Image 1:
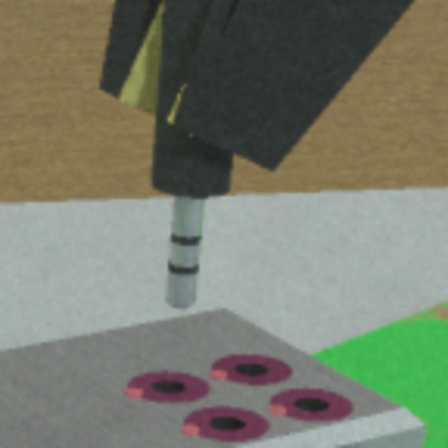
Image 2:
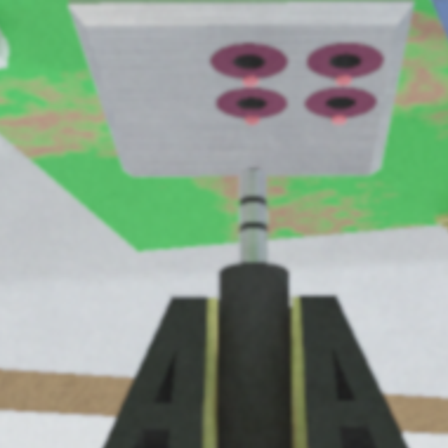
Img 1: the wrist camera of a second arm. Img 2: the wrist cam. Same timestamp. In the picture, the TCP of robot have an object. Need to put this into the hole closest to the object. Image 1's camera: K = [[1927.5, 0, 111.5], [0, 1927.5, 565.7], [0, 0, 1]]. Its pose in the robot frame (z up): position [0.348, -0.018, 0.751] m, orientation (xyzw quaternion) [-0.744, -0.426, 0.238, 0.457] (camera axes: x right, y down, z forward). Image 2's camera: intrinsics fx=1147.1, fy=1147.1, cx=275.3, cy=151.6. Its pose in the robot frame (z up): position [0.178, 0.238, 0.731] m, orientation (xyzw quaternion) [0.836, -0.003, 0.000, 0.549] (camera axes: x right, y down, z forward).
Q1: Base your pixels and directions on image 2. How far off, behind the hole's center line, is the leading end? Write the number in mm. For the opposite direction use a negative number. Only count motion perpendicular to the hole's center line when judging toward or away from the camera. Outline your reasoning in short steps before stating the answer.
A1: Image 2: leading end at (253, 171), hole at (251, 103)
Image 1: leading end at (180, 305), hole at (168, 387)
Let g be the gap along the axis, d the offset away from image 2's camera, and s the offset to the right in image 2
s ≈ 0.2 mm
In image 2 it looks 8.7 mm out along the axis: 0.9 g + 0.43 d = 8.7
In image 1 it looks 0.8 mm across the axis (right is positive): -0.84 d + 0.54 s = 0.8
Solving: g = 10.1 mm, d = -0.8 mm
So: -0.8
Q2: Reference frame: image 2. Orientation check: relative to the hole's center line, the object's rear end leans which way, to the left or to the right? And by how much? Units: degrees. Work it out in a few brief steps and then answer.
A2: Leading end at (253, 171)
30 mm back along its center line: (254, 401)
If it were straight, that would be at (252, 403)
The difference has a component of 2.7 px to the right
At about 8.41 px/mm, that's 2.7 / 8.41 = 0.3 mm
Its rear end leans asin(0.3 / 30) = 1° that way, so its leading end points to the left
So: 1° right
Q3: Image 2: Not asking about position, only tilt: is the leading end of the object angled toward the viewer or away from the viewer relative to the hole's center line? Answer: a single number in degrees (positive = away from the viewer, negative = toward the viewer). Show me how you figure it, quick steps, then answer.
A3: Leading end at (253, 171)
30 mm back along its center line: (254, 401)
If it were straight, that would be at (252, 403)
The difference has a component of 1.5 px toward the viewer
At about 1.65 px/mm, that's 1.5 / 1.65 = 0.9 mm
Its rear end leans asin(0.9 / 30) = 2° that way, so its leading end points away from the viewer
So: 2
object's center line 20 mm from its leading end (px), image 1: (195, 133)
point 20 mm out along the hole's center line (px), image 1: (177, 222)
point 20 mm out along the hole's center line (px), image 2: (250, 245)
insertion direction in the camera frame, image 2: [0.00, -0.92, 0.40]
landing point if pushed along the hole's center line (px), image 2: (253, 100)
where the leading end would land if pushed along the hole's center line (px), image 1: (175, 386)
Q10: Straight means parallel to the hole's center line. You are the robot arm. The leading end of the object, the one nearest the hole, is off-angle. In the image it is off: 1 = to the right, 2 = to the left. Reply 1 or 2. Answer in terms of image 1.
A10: 2
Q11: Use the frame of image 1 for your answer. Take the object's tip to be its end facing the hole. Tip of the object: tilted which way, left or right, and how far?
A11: 2° to the left
